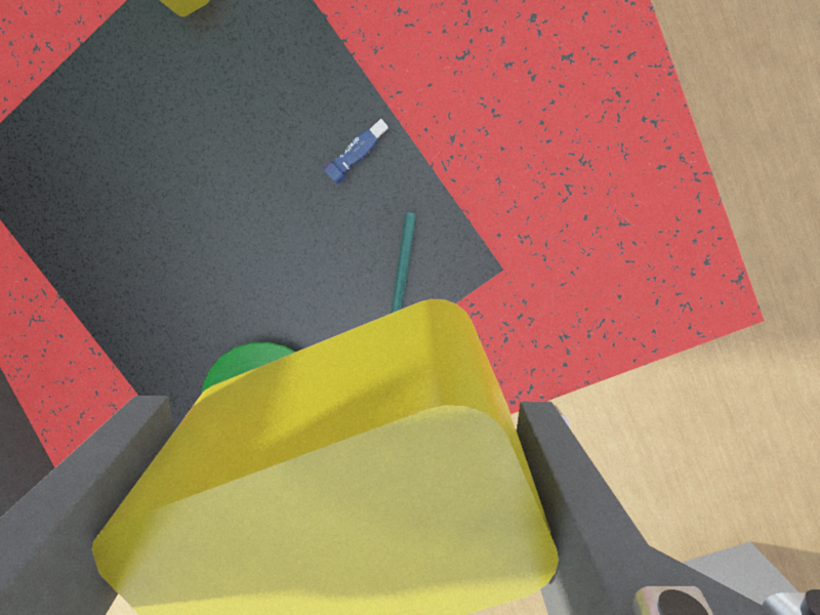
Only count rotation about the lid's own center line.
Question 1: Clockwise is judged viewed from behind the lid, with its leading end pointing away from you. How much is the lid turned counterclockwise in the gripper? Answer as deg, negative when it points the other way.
26
